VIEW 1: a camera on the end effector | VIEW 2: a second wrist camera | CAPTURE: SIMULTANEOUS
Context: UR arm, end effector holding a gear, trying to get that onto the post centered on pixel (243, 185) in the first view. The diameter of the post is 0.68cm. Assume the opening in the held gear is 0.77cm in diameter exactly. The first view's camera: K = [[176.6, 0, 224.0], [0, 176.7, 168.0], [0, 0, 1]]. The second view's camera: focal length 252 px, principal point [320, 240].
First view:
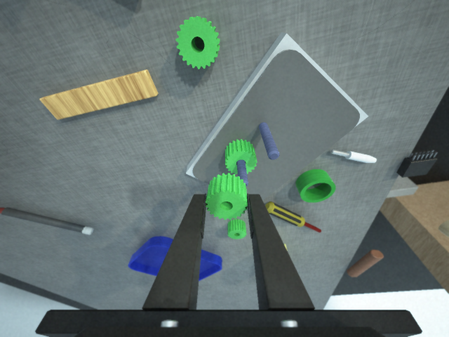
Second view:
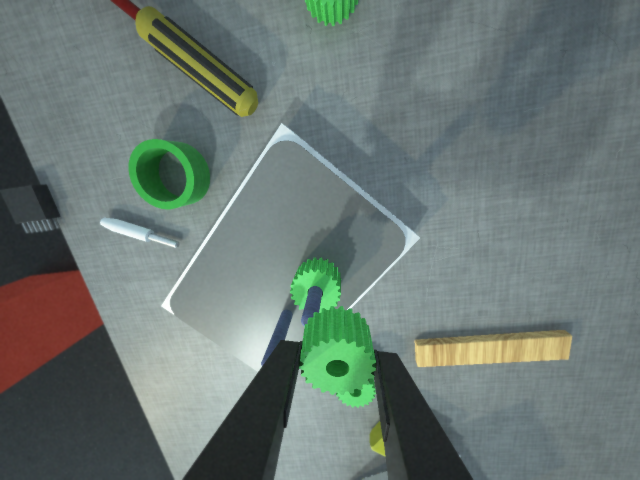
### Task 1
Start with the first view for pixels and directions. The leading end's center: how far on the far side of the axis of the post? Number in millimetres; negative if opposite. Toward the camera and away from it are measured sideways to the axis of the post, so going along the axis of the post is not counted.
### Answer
-1.6
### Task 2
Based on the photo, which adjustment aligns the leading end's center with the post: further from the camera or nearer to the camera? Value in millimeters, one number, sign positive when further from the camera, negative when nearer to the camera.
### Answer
1.6
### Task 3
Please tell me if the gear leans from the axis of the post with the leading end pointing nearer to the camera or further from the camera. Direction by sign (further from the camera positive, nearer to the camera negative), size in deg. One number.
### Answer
5
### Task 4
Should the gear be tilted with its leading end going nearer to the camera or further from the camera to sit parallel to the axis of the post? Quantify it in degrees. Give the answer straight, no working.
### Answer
nearer, 5°
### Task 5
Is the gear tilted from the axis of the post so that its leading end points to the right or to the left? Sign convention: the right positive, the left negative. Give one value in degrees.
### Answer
2
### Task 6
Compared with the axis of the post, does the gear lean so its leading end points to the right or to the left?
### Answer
right
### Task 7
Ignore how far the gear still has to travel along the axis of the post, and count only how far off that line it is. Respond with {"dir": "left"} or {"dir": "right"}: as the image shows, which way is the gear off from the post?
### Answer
{"dir": "left"}
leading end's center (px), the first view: [227, 188]
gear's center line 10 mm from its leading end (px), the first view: [226, 198]
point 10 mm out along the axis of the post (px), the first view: [244, 196]
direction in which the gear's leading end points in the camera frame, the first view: [0.05, -0.57, 0.82]
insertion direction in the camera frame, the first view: [0.00, -0.64, 0.77]
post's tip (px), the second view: [308, 322]
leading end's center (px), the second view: [336, 332]
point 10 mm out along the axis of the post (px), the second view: [305, 339]
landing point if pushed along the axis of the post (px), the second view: [336, 327]
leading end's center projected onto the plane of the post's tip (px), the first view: [227, 184]
